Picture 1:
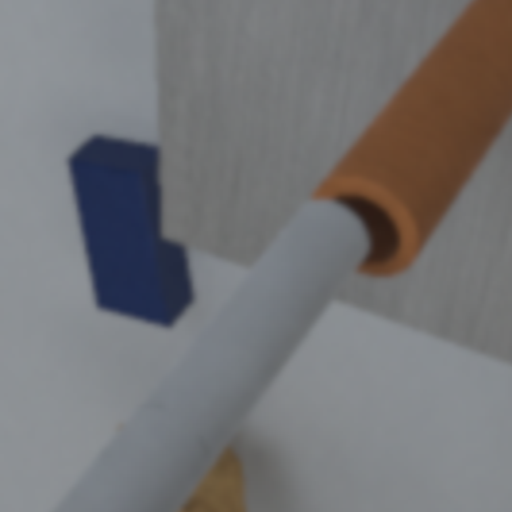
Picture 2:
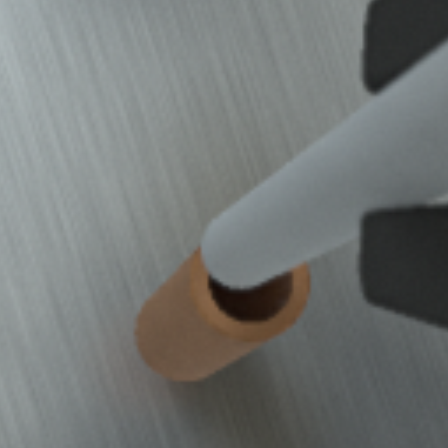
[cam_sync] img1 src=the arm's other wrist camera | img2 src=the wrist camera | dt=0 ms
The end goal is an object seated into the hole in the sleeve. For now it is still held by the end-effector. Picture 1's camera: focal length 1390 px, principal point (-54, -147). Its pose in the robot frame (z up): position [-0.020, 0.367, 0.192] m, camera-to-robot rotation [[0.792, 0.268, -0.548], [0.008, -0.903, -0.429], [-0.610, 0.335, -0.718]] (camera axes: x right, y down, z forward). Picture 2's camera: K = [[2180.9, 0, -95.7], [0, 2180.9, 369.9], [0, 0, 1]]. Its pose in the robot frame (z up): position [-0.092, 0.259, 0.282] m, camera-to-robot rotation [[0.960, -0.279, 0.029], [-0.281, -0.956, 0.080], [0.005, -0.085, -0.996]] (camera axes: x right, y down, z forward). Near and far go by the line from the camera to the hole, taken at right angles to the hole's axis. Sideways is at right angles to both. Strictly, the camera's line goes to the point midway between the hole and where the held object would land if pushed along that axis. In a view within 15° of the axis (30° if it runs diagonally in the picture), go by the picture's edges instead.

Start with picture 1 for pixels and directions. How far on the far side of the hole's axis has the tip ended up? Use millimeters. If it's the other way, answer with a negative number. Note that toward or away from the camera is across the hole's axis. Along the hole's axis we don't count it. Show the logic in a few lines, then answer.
Tip at (333, 232), hole at (361, 229)
Gap along the axis ≈ 5.3 mm
Pushed straight in, it lands at (355, 203)
Its miss has a component of 16.5 px to the near side
Scale that way ≈ 7.56 px/mm
Offset = 16.5 / 7.56 = 2.2 mm
So: -2.2
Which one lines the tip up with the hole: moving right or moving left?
right
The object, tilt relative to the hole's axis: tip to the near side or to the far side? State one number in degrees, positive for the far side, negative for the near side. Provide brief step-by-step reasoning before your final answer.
If it were straight, the object would be seen about 42° from end-on
It's seen about 45° from end-on
Its back end leans 45 - 42 = 3° to the far side, so its tip points to the near side
So: -3
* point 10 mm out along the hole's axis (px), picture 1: (319, 284)
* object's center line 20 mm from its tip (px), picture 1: (233, 360)
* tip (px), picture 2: (240, 248)
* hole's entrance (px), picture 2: (250, 281)
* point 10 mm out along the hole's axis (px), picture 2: (269, 267)
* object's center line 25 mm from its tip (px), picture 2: (289, 219)
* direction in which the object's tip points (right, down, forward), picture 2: [0.00, 0.04, 1.00]
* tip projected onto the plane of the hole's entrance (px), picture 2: (231, 256)
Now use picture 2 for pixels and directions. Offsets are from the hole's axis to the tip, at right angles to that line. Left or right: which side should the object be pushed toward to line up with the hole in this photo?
right
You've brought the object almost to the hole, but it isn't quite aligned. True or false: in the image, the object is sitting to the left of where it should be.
True
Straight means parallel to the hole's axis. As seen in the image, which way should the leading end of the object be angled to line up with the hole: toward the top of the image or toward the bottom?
bottom
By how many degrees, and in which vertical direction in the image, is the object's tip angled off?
3° up
